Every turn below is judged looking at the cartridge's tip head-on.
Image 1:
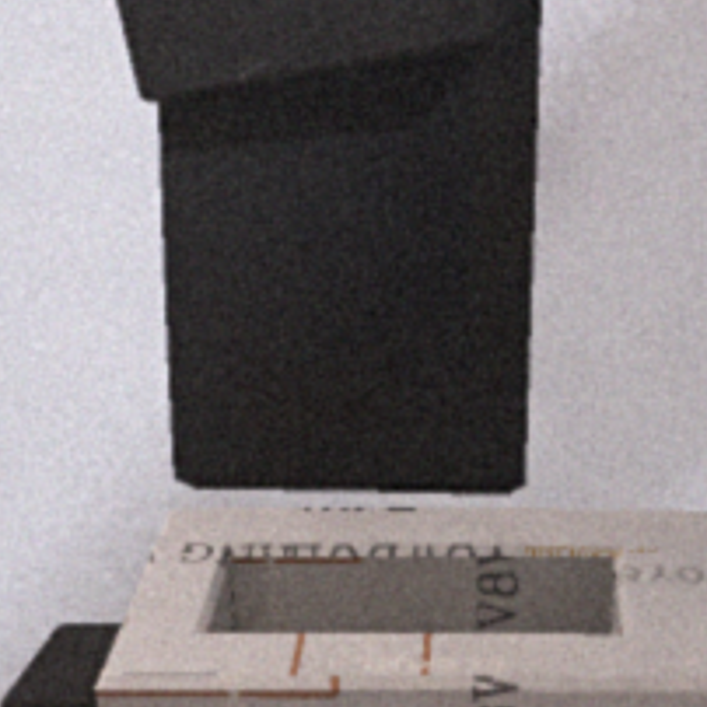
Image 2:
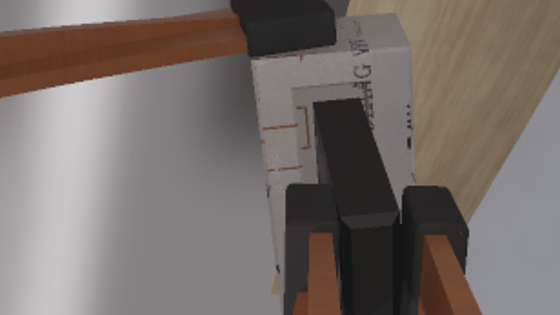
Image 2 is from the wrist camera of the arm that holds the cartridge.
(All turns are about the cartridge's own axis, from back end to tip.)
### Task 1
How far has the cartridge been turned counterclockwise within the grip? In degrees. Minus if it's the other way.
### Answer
-5
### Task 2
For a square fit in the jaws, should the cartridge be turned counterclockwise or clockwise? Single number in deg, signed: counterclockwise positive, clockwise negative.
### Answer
+5
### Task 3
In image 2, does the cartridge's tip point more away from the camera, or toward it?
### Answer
Away
